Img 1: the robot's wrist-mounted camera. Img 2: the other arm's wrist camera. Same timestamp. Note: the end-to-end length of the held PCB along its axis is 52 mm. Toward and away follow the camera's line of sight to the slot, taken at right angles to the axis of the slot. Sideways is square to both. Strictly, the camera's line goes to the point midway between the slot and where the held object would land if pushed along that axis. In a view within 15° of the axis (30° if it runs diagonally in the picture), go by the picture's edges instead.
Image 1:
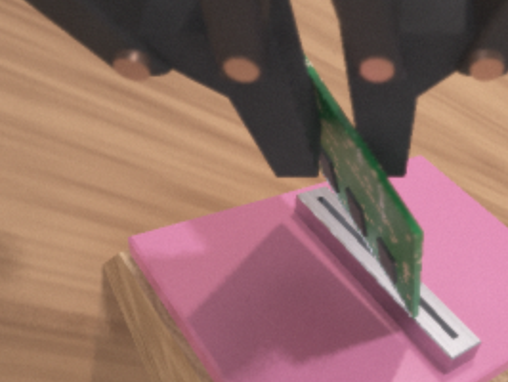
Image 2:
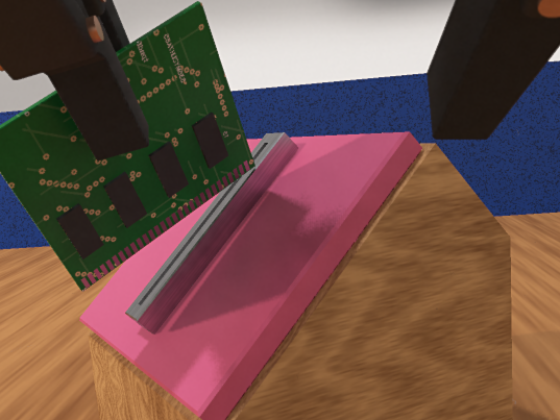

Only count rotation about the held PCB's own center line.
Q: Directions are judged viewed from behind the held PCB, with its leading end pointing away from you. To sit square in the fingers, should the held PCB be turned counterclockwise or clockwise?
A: Clockwise
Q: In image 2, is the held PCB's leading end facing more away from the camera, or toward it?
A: Away
